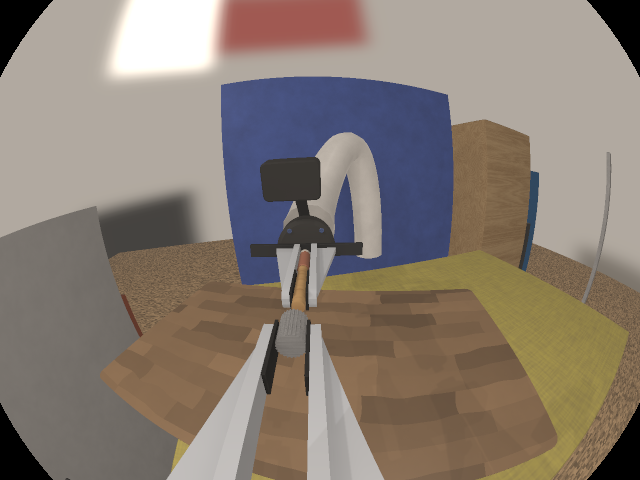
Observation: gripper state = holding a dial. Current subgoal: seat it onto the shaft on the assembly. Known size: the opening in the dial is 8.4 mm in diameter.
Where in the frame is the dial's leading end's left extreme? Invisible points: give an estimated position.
(281, 318)

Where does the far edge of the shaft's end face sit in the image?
(297, 312)

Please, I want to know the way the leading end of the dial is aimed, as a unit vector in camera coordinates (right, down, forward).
[-0.02, -0.25, 0.97]

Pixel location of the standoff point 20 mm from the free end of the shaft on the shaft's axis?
(295, 327)

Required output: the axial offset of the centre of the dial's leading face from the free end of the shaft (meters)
0.0138

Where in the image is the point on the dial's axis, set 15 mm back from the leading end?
(292, 338)

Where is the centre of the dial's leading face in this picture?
(294, 320)

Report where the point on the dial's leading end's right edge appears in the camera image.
(307, 322)

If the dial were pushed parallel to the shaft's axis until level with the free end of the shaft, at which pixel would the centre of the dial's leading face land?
(296, 306)

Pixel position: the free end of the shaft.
(298, 307)

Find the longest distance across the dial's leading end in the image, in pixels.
26

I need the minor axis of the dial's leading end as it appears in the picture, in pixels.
20
